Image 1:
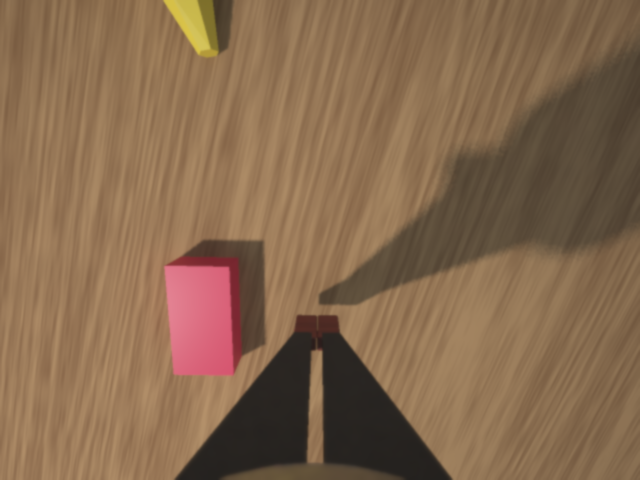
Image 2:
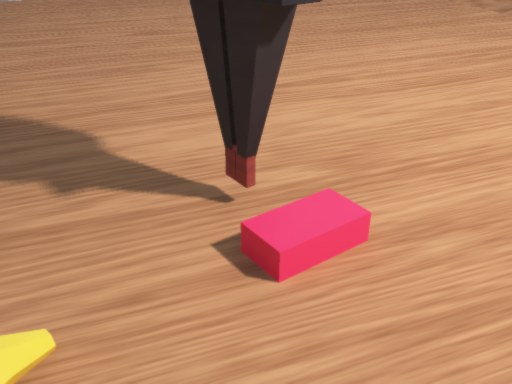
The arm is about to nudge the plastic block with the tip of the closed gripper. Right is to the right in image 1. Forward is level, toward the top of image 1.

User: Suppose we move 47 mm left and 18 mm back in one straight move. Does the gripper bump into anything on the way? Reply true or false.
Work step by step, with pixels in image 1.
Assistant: Path of the gripper's tip: (317, 320) to (231, 351)
Height above the table: 13 mm to 13 mm
After 37 mm, a finger hits the plastic block at (231, 343).
Answer: true

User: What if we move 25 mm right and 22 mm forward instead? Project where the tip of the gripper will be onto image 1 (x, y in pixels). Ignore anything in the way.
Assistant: (365, 281)
